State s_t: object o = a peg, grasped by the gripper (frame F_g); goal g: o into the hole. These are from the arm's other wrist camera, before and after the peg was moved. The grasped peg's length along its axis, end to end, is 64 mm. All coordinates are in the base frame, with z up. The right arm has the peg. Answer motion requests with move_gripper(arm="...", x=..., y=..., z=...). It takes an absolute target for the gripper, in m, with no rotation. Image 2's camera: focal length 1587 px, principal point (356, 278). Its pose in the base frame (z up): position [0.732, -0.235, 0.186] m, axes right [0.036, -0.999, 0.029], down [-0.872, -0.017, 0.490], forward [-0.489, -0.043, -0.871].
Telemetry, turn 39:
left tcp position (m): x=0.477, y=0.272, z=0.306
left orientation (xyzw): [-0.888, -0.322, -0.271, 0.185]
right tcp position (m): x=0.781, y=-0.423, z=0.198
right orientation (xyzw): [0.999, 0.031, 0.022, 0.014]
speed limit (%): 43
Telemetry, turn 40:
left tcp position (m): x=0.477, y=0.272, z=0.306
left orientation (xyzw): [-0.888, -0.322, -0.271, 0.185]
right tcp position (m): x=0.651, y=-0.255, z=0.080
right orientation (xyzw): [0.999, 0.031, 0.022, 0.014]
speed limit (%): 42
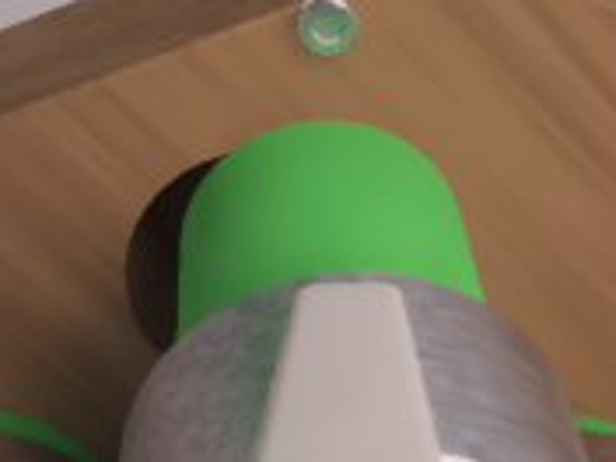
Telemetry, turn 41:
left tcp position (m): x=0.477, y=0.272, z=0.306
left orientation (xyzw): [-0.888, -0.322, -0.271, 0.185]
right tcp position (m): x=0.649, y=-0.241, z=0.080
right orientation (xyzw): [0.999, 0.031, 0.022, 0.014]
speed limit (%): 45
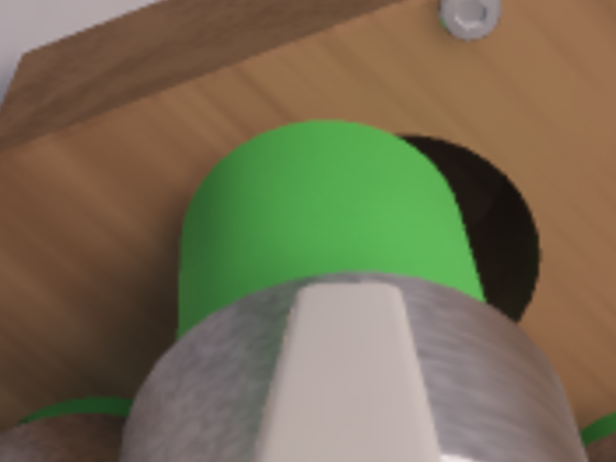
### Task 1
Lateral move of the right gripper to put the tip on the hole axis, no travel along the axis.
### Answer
move_gripper(arm="right", x=0.647, y=-0.249, z=0.080)
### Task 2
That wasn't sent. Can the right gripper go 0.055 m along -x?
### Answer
move_gripper(arm="right", x=0.594, y=-0.241, z=0.080)
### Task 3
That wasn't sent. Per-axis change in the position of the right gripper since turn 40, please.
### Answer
x=-0.002, y=0.014, z=0.000
